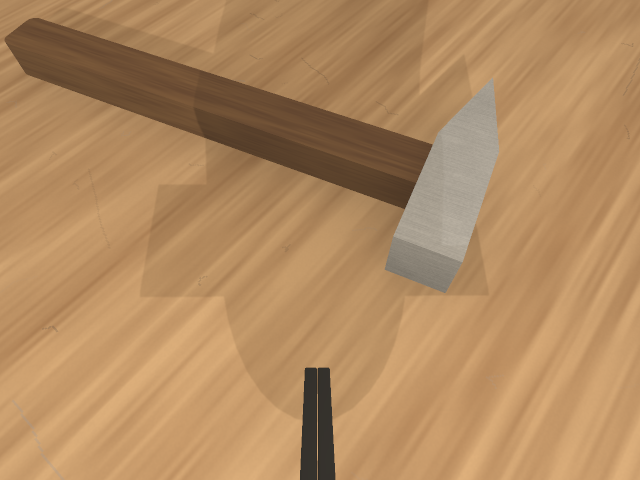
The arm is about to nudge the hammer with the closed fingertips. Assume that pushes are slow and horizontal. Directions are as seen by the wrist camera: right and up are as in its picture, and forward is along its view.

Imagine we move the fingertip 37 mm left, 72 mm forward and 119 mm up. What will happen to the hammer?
It slides, and turns clockwise by about 20° (seen from above).
